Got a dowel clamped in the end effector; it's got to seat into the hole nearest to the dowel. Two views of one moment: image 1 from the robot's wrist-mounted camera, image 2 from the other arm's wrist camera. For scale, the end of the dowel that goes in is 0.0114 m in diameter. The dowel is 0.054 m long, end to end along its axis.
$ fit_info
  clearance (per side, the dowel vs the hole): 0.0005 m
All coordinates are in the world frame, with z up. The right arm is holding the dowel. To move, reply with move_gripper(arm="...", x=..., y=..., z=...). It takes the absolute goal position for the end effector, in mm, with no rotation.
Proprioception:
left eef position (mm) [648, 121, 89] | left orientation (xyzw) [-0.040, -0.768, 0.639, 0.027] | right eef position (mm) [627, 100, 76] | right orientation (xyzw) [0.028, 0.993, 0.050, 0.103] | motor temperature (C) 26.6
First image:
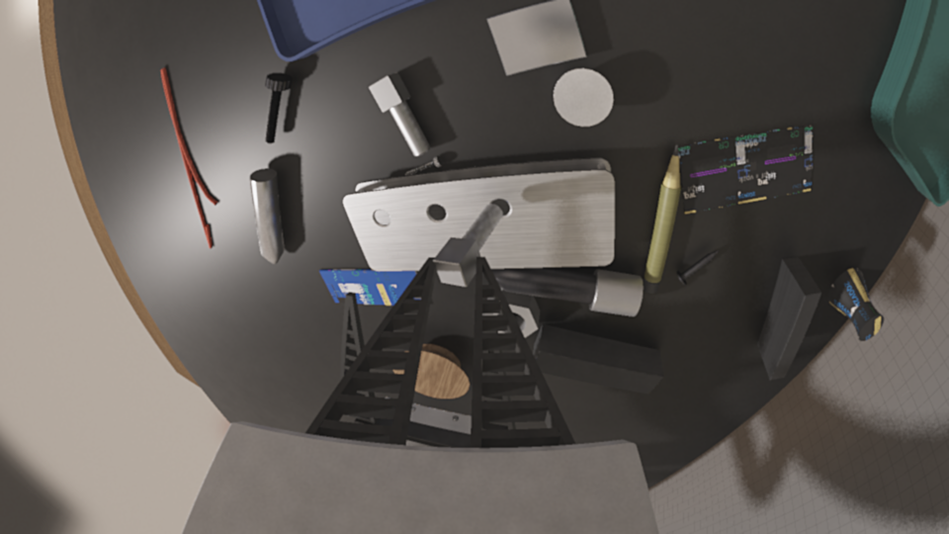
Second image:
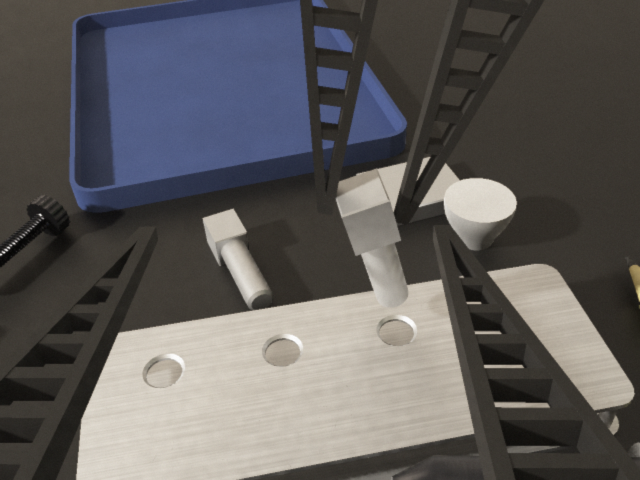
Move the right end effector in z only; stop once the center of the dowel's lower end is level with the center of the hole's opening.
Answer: move_gripper(arm="right", x=627, y=100, z=63)
